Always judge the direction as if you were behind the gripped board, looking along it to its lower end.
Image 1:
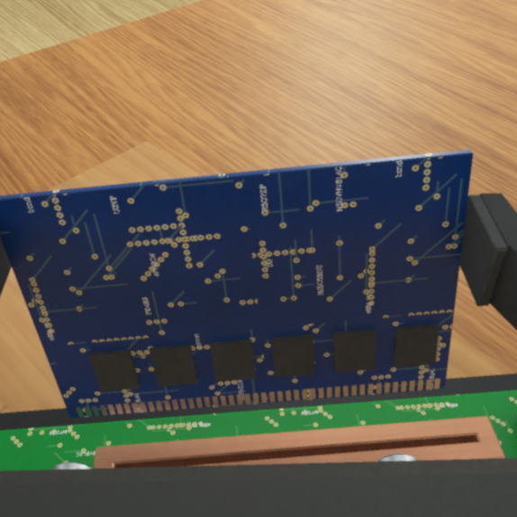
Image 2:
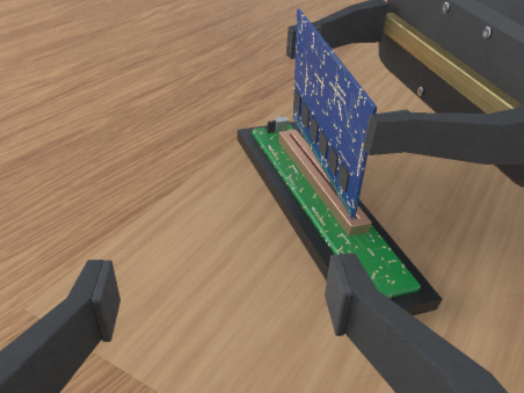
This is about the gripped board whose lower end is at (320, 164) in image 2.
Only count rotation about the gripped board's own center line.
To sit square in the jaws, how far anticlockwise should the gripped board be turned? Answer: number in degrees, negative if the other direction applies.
0
